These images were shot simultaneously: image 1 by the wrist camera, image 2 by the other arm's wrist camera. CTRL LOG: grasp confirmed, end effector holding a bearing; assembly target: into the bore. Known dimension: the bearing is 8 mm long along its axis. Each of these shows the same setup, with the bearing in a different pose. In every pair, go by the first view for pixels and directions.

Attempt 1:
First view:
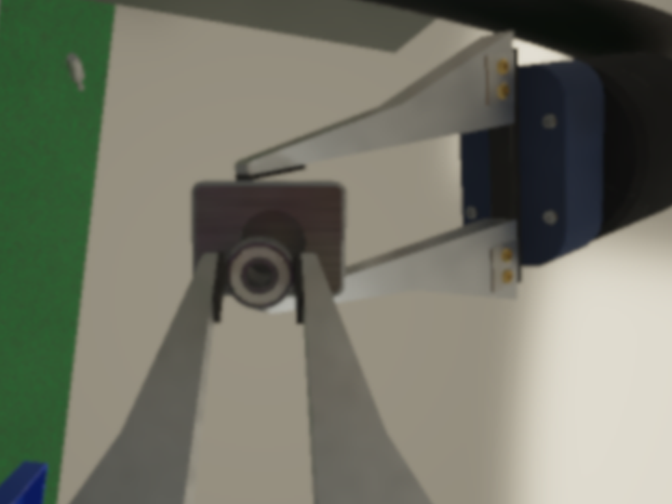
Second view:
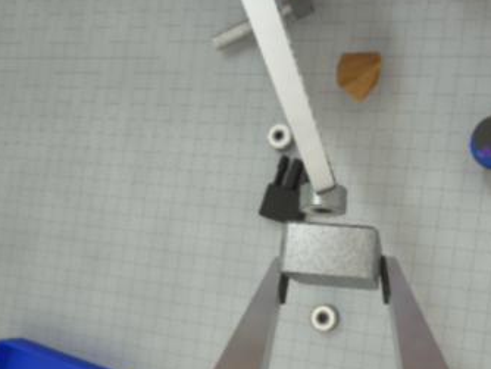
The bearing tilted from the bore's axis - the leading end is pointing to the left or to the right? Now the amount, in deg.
0.0°
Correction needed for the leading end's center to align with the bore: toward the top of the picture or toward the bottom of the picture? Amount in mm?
Up, 5.8 mm
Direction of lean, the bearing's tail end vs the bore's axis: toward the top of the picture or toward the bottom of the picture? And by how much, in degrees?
Down, 2.3°
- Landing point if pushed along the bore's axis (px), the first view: (260, 265)
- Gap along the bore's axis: 9.0 mm

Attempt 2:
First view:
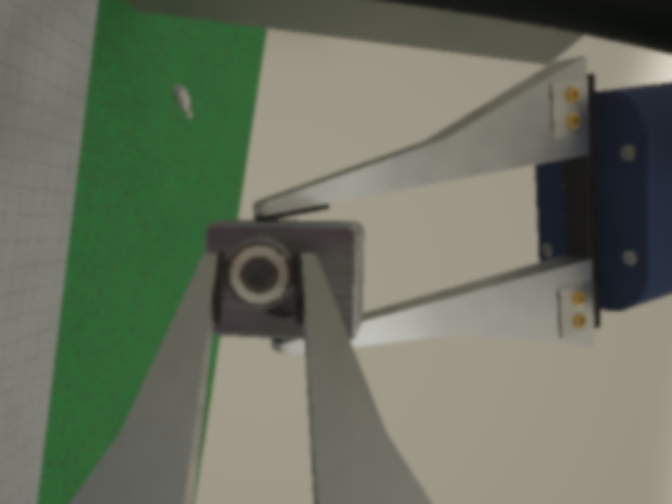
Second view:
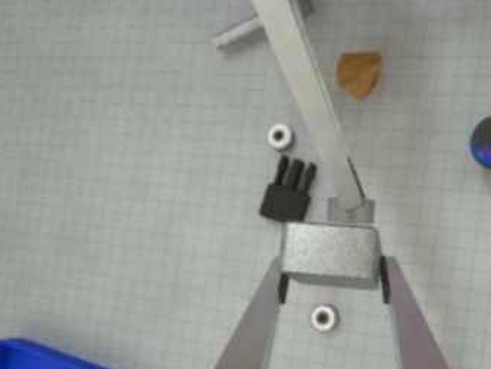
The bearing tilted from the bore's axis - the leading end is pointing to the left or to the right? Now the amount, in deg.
Left, 11.4°
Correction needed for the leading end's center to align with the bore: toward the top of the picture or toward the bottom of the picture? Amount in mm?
Down, 4.2 mm
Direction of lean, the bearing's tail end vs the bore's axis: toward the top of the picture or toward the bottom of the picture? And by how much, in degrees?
Down, 0.6°
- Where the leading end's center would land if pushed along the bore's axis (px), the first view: (265, 268)
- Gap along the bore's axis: 6.0 mm

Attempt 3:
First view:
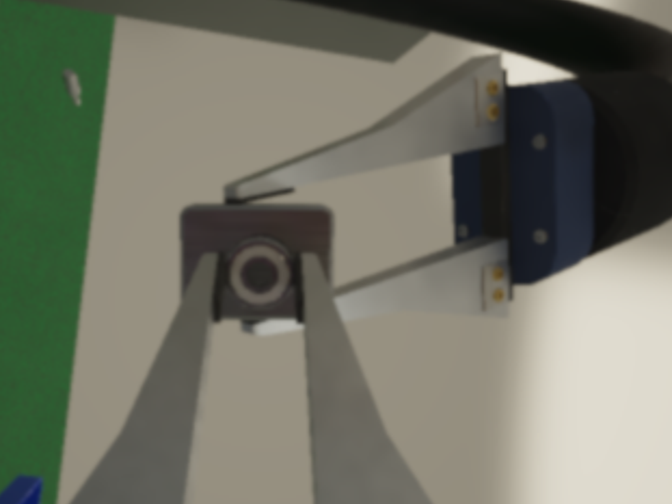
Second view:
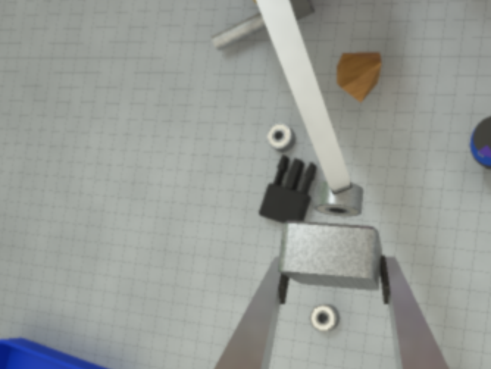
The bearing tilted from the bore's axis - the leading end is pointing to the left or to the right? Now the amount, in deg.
0.0°
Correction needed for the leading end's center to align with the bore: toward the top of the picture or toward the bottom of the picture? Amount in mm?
0.0 mm
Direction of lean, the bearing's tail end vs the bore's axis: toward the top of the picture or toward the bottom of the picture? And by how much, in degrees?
0.0°
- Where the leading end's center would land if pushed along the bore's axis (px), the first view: (260, 266)
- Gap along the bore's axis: 8.7 mm

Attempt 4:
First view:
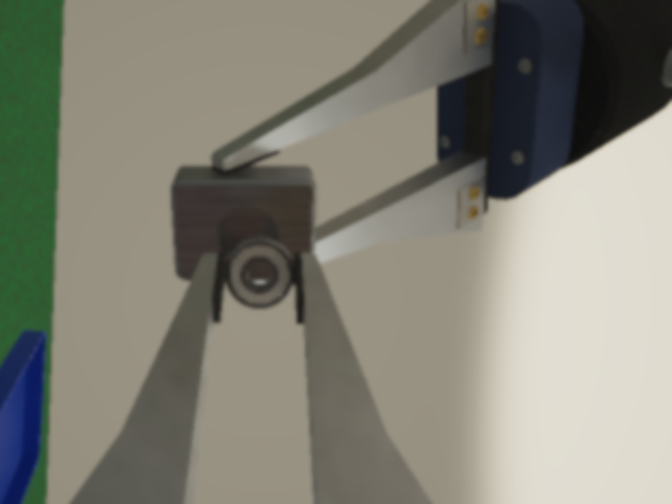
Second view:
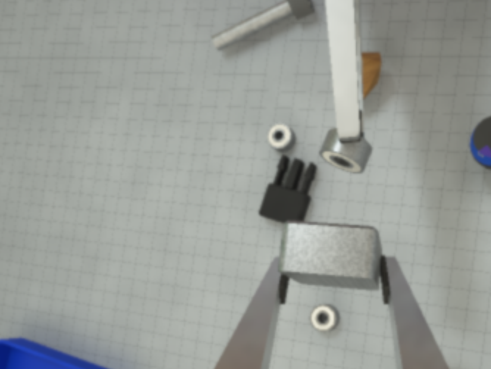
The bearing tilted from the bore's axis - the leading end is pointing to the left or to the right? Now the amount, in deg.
Right, 1.4°
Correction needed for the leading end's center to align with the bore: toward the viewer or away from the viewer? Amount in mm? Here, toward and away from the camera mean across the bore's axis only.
Away, 0.2 mm
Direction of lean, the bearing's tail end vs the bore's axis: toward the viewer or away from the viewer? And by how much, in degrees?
Toward, 16.2°
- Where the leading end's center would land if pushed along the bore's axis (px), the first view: (259, 235)
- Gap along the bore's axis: 24.9 mm
